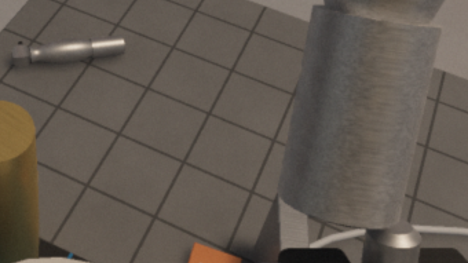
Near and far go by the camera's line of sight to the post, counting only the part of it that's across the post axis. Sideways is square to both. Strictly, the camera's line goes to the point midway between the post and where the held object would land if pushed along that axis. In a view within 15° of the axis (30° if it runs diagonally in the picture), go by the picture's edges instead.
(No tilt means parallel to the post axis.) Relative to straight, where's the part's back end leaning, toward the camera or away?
It's leaning away from the camera.
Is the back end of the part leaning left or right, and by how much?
Right, 4.0°
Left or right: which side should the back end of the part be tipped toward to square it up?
Left
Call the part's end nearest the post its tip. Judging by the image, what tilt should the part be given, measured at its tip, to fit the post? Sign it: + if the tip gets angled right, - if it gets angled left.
4.0°
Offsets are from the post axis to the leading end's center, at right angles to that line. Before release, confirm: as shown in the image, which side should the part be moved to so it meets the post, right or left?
Right
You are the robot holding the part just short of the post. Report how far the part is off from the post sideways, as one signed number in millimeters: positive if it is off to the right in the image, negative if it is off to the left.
-7.0 mm
